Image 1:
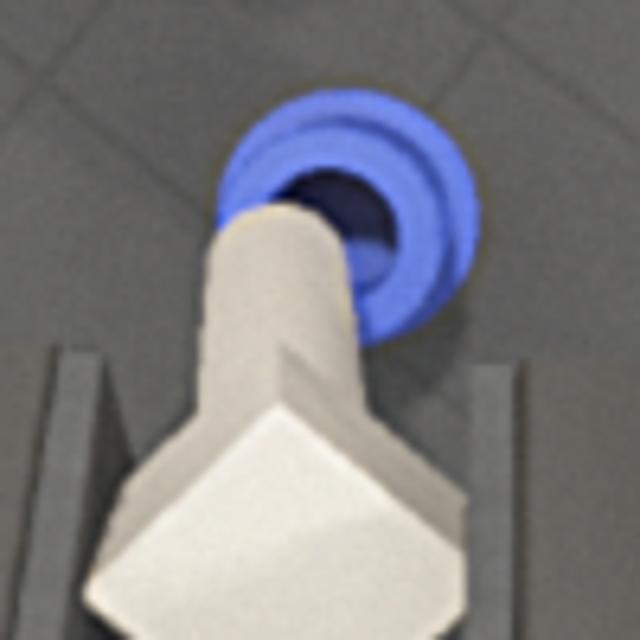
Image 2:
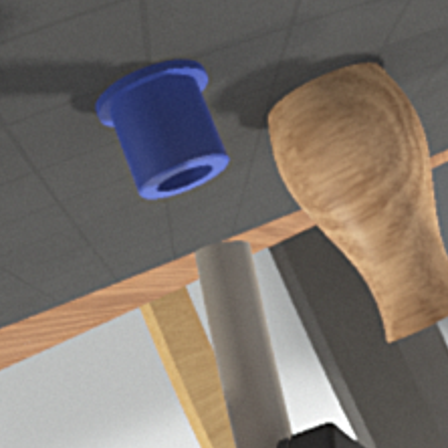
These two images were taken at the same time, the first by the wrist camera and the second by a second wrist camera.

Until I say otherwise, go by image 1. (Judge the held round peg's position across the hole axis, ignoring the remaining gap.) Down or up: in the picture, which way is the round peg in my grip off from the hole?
down
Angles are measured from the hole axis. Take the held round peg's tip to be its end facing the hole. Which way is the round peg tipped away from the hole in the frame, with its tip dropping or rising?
rising
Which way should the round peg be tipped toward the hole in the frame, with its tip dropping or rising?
dropping
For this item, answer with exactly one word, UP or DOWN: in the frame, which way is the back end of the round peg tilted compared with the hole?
DOWN
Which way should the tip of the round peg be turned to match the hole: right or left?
Right
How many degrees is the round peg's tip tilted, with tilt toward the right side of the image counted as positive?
-7.0°
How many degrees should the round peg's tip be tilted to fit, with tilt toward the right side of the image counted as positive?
7.0°
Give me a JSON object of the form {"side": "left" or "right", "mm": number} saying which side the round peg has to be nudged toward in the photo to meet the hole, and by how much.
{"side": "right", "mm": 2}
